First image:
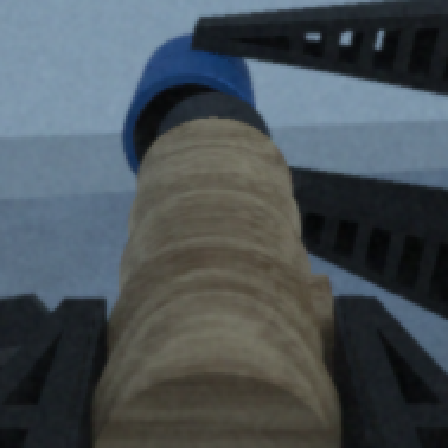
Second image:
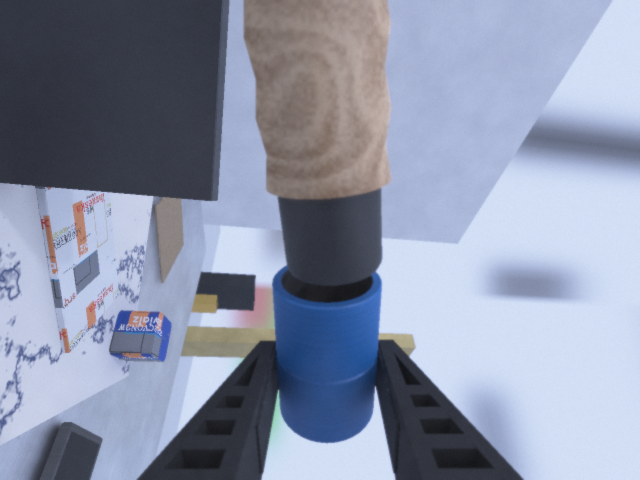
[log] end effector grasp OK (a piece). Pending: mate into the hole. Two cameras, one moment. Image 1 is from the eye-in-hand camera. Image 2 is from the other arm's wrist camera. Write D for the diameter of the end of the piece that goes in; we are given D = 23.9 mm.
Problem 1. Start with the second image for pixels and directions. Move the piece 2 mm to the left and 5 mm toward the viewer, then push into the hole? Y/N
No. That move goes the wrong way. Swing the piece's rear end 4.5 degrees to the right, pivoting on its leading end. Shift the piece 2 mm to the left and 5 mm away from the viewer. Then guide it straight in.
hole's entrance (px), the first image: (190, 139)
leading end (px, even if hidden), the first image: (213, 145)
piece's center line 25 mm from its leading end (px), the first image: (214, 201)
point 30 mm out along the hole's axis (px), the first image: (185, 192)
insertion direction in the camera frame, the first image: [0.03, -0.22, 0.97]
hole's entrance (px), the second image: (326, 278)
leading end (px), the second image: (334, 262)
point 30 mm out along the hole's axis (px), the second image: (327, 167)
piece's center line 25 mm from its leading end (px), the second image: (326, 162)
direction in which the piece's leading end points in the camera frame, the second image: [0.08, 0.92, 0.38]
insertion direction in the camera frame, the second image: [0.00, 0.93, 0.37]
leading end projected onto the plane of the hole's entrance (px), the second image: (334, 286)
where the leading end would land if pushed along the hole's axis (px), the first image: (213, 134)
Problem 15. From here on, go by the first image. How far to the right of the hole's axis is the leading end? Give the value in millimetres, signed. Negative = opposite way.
5
